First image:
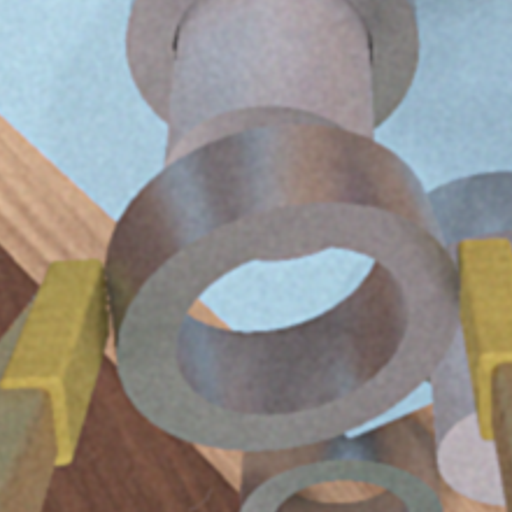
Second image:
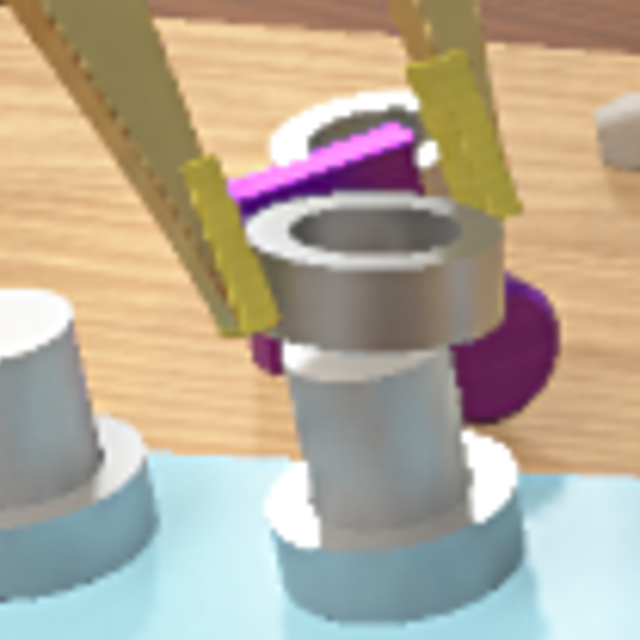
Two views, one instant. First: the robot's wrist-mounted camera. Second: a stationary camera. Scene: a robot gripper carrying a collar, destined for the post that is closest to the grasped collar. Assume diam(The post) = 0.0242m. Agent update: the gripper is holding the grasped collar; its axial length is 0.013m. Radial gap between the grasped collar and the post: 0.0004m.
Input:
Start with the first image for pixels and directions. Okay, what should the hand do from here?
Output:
Tilt the collar's back end 11.5 degrees left and 2.1 degrees away from the camera, pivoting on its leading end. Shift the collar 4.2 mm toward the camera. Then push it straight on.
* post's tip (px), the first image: [270, 187]
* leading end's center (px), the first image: [272, 252]
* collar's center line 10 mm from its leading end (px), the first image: [289, 316]
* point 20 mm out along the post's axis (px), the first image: [266, 320]
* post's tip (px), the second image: [365, 343]
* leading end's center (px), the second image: [375, 313]
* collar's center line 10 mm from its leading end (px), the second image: [375, 247]
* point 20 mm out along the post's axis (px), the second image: [342, 220]
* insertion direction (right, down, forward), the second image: [0.07, 0.88, 0.47]
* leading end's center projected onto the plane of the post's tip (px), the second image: [382, 350]
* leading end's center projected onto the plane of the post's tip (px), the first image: [273, 213]
